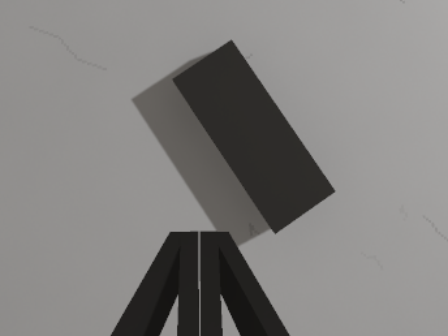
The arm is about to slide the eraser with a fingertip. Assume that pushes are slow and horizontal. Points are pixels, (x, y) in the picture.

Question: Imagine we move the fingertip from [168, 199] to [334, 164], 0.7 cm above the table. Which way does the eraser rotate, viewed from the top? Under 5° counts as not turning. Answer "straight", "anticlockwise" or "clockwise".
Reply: anticlockwise
